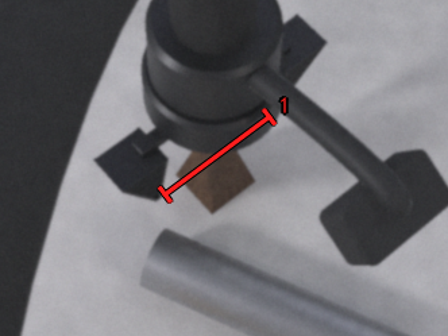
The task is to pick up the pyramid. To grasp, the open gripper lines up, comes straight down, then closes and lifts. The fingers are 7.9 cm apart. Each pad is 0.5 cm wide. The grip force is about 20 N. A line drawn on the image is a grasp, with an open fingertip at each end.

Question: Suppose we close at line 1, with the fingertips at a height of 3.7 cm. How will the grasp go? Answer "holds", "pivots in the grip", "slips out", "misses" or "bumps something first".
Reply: holds
